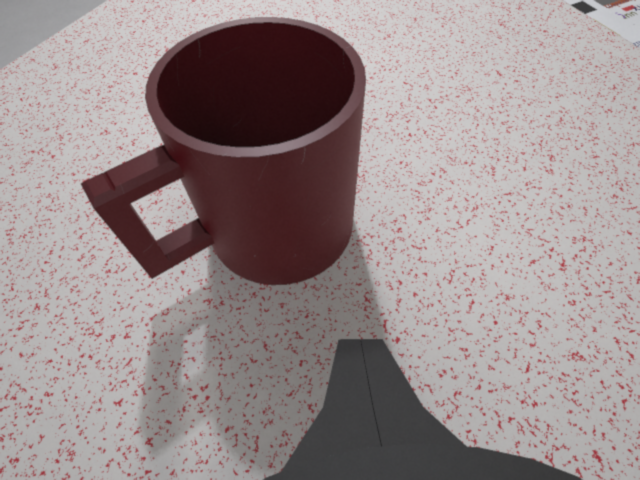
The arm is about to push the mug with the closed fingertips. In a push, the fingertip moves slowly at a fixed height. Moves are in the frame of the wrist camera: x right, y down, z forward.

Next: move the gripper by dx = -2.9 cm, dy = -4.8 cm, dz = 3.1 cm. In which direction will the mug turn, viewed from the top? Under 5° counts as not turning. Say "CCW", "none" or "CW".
none

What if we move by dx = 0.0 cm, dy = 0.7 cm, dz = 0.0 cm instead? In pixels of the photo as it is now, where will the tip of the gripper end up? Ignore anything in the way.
[358, 366]

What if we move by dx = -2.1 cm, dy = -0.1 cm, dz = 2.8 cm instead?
[296, 321]

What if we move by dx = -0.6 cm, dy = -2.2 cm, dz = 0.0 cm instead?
[339, 270]

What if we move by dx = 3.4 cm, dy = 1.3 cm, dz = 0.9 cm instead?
[464, 377]
